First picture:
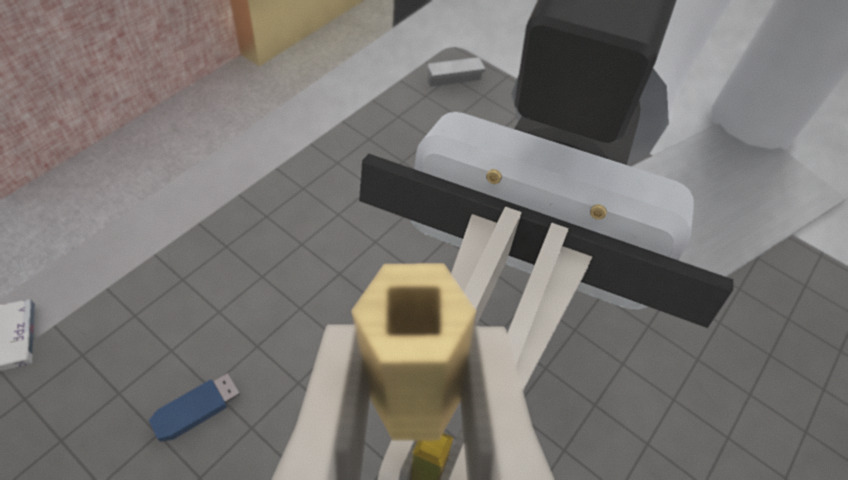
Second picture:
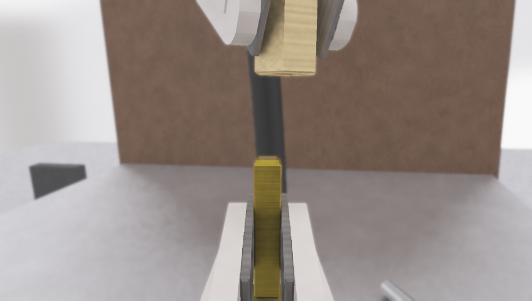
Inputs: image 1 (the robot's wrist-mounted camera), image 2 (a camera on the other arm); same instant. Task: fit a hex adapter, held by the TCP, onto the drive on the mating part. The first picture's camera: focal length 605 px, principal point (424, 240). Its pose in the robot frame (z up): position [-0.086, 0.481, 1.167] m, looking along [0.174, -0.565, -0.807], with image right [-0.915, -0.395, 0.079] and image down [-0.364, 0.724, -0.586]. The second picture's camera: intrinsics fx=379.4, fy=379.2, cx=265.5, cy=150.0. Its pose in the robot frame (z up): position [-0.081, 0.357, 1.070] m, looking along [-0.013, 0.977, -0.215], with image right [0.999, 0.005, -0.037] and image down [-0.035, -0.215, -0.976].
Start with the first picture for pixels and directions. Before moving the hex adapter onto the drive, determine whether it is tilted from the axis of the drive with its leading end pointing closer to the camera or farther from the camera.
Farther
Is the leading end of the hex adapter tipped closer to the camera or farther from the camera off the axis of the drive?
Farther
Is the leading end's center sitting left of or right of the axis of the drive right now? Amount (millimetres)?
4 mm left
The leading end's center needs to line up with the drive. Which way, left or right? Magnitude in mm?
4 mm right
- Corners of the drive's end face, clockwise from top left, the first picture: (426, 426), (450, 436), (440, 461), (415, 450)
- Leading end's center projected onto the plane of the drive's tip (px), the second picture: (284, 157)
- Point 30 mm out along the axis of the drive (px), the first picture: (443, 380)
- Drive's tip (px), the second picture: (267, 158)
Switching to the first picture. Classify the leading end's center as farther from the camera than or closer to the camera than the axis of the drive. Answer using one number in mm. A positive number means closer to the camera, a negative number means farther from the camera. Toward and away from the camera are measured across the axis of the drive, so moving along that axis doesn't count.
0
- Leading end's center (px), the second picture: (285, 74)
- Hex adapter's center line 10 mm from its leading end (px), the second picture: (286, 28)
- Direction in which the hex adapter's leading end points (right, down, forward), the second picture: [-0.01, 0.99, 0.14]
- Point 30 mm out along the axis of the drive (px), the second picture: (268, 23)
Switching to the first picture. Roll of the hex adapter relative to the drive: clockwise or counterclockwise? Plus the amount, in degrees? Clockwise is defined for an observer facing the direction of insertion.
24 degrees counterclockwise
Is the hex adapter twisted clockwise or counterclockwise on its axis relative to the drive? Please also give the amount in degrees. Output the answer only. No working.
24 degrees counterclockwise
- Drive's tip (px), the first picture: (433, 443)
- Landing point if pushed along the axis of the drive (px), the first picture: (413, 438)
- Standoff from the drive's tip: 19 mm
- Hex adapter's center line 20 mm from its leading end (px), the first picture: (414, 356)
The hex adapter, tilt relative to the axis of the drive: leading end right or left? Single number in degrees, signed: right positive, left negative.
2
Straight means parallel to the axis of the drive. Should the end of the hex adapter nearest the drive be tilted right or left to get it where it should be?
left
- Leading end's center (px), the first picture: (415, 401)
